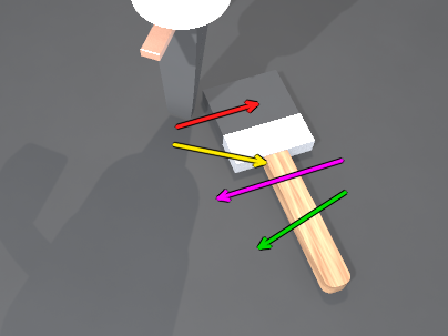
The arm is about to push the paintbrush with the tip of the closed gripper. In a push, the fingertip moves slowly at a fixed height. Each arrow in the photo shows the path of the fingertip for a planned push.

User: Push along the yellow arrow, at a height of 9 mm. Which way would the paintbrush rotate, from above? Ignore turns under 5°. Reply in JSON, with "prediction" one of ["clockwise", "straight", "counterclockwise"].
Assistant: {"prediction": "counterclockwise"}
